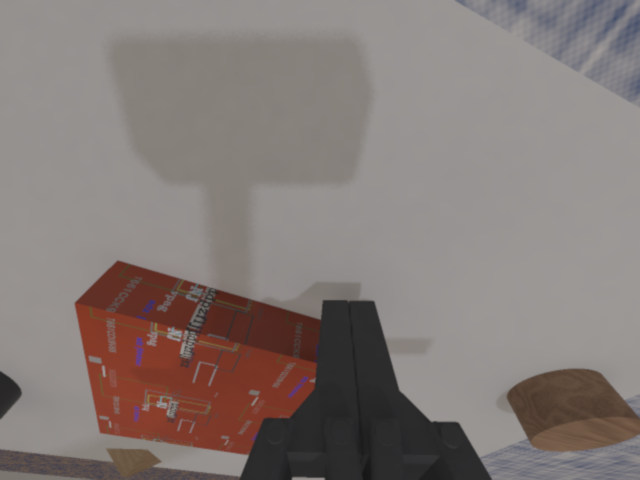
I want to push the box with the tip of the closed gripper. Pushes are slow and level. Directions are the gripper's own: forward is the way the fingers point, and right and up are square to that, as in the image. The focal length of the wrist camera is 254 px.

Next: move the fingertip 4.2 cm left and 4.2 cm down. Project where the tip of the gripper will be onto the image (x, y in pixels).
(256, 370)

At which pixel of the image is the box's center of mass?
(217, 387)

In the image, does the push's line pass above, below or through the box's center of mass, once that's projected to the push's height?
Through it

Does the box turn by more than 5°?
No.
